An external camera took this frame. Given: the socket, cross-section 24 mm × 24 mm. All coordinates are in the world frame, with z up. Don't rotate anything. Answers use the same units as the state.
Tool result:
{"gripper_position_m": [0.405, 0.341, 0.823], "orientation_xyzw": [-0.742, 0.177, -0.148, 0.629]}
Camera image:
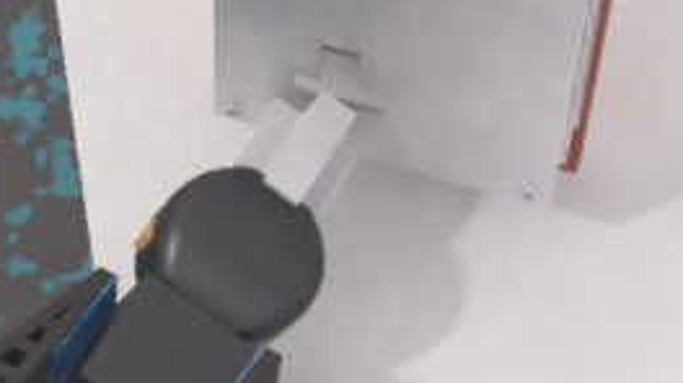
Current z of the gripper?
0.823
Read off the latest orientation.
[-0.742, 0.177, -0.148, 0.629]
